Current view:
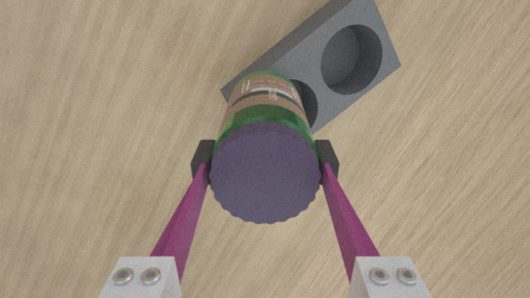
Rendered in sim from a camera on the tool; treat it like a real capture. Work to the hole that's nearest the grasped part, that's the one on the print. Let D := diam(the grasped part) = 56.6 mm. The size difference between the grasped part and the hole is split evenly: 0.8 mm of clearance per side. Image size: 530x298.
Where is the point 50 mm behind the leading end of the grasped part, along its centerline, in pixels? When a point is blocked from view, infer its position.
(264, 131)
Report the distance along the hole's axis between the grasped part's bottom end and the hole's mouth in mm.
8.3 mm
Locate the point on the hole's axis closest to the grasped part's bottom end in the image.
(290, 116)
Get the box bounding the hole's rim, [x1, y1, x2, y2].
[254, 79, 317, 143]
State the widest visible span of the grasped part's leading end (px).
65 px
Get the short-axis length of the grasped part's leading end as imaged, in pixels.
62 px
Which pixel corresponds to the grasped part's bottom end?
(264, 105)
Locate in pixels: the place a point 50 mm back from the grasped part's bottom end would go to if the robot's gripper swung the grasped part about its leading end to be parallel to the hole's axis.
(284, 127)
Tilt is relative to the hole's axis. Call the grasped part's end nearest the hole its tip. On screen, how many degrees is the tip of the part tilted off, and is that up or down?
2.0°, up
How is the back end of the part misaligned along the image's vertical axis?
Tilted down
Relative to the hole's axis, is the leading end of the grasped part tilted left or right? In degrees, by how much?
right, 15.3°
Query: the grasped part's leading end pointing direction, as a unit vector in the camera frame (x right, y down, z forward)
[0.00, -0.47, 0.88]
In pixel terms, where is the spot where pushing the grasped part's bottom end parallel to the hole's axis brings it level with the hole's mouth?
(262, 102)
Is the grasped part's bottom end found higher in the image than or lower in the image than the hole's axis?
higher
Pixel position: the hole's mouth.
(286, 112)
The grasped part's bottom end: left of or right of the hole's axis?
left
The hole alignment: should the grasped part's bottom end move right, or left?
right
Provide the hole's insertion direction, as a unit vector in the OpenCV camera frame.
[-0.26, -0.42, 0.87]
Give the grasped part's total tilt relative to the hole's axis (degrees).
15.4°
